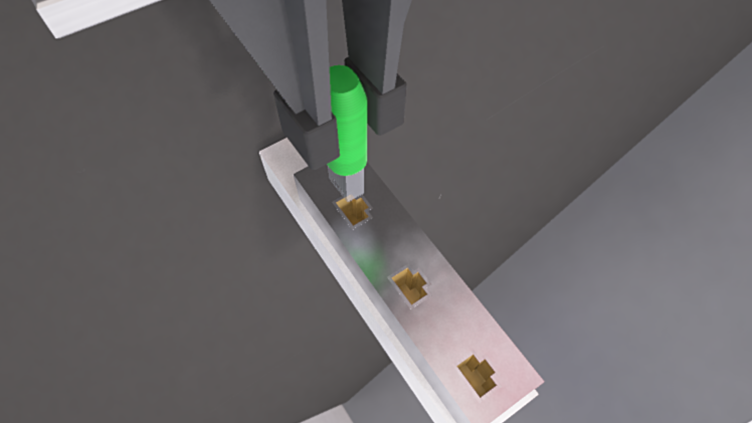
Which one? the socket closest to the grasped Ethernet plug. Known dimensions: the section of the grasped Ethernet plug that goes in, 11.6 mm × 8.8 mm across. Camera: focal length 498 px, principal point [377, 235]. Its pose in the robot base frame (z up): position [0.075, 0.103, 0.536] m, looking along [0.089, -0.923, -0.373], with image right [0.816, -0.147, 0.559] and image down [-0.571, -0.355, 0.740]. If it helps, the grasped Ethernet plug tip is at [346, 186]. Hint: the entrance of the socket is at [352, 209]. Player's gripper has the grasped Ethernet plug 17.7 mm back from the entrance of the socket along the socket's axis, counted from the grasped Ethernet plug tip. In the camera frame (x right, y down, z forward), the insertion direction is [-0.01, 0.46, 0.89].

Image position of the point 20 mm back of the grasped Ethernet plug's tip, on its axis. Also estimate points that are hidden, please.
[344, 147]
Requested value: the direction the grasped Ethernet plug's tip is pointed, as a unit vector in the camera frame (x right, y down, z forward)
[-0.02, 0.50, 0.86]
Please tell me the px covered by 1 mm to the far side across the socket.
2.3
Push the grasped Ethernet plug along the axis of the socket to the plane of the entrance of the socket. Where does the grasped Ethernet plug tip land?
[348, 212]
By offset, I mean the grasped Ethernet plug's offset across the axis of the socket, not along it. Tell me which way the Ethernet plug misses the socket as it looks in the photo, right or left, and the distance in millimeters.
Left, 1.4 millimeters
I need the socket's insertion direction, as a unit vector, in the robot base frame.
[-0.19, -0.98, 0.00]
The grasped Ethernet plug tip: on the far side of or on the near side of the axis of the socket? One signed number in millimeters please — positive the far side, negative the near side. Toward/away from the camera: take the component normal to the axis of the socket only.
-0.9
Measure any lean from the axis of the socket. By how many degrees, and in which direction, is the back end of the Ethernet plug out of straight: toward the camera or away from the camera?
3°, away from the camera
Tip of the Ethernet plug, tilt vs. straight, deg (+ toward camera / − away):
3°
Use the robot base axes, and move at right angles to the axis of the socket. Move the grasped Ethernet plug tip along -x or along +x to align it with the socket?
+x
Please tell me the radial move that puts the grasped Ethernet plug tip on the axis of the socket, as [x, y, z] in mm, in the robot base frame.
[1.7, -0.3, -0.1]
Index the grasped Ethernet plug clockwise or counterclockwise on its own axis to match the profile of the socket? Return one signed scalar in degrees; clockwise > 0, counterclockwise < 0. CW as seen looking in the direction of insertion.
0
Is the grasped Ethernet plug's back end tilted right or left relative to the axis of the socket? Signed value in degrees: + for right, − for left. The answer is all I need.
1
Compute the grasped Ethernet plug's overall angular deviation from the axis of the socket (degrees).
3 deg
